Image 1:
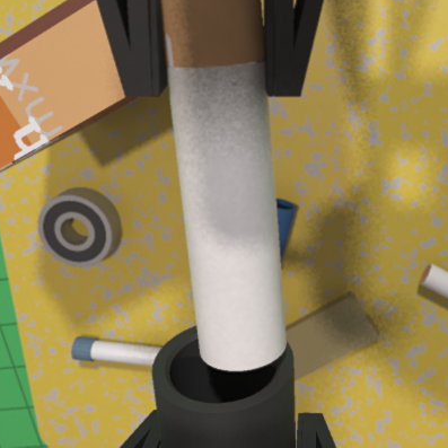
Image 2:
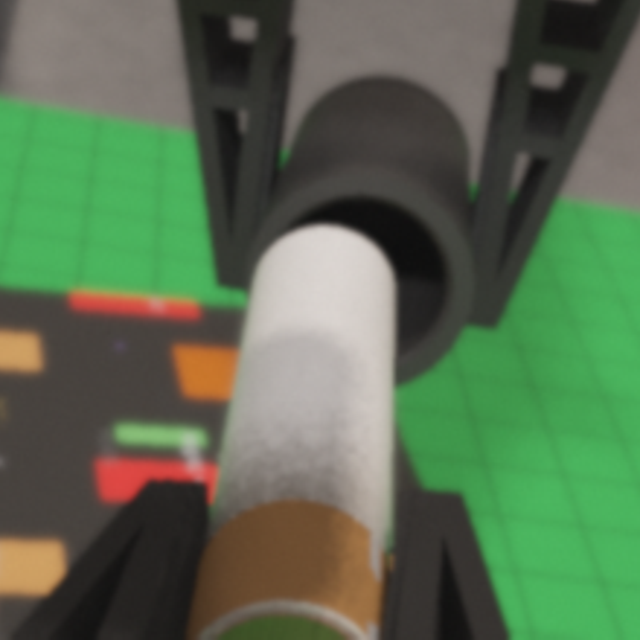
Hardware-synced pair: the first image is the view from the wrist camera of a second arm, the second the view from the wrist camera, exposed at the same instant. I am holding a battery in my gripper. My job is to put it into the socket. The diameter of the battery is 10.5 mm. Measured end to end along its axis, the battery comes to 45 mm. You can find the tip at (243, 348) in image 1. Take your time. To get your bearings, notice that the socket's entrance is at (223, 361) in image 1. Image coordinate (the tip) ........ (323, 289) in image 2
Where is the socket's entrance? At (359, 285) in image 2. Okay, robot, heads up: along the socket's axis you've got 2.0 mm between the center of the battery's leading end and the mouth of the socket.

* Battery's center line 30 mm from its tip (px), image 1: (220, 105)
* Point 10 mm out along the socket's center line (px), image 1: (218, 293)
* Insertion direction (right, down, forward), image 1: [0.01, 0.91, 0.41]
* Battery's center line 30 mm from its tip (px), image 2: (299, 529)
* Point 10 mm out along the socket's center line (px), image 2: (351, 334)
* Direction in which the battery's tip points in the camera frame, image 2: [-0.03, -0.26, 0.96]
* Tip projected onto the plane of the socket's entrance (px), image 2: (325, 280)
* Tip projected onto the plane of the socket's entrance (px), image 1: (244, 361)
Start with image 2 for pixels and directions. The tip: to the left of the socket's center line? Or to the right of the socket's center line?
Left
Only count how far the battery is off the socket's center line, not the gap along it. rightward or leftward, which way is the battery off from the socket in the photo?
leftward
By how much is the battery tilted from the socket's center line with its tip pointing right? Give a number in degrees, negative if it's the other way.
-3.1
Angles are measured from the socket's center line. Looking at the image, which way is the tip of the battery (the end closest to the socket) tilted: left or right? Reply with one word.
left
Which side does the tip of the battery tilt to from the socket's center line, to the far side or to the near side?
Near side
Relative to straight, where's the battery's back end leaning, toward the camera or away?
It's leaning away from the camera.
